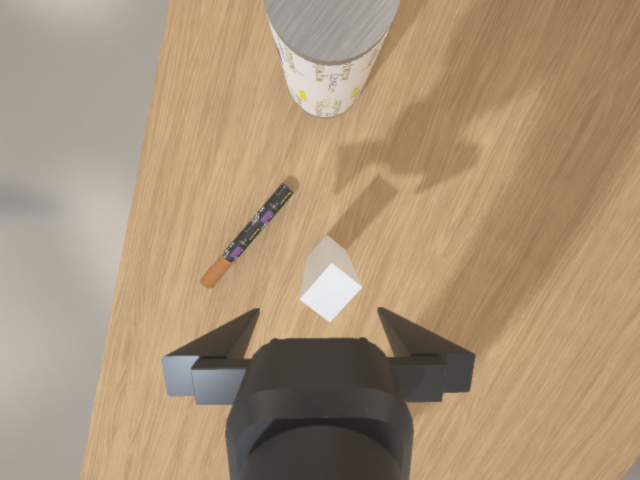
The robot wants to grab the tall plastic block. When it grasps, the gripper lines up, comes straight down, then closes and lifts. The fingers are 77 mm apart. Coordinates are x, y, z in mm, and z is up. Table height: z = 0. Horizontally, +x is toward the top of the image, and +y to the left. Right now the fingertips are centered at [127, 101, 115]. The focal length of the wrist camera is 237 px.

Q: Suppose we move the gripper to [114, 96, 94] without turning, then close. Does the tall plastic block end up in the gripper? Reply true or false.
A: false
